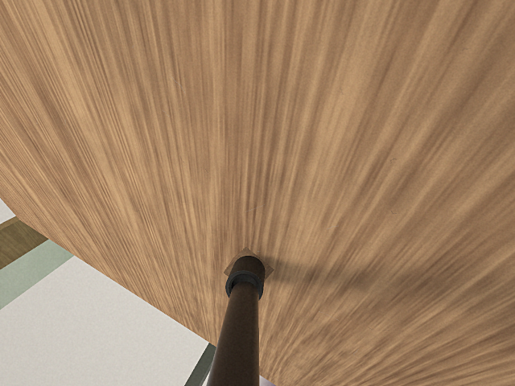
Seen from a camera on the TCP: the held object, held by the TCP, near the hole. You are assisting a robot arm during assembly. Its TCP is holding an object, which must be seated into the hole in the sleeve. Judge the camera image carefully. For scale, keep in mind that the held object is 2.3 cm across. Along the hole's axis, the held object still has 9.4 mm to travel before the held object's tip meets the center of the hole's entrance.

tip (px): (244, 295)
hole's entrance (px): (244, 288)
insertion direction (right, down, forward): [0.08, -0.12, 0.99]
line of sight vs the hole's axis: 31°
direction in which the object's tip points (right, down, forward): [0.00, 0.00, 1.00]
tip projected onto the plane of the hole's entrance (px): (246, 288)

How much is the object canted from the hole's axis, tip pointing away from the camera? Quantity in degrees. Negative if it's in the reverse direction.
8

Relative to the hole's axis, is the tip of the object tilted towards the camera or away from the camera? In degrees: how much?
8° away

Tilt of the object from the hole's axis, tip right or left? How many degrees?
3° left

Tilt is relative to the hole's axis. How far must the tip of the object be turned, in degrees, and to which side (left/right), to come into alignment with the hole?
3 degrees, right
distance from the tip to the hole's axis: 2 mm
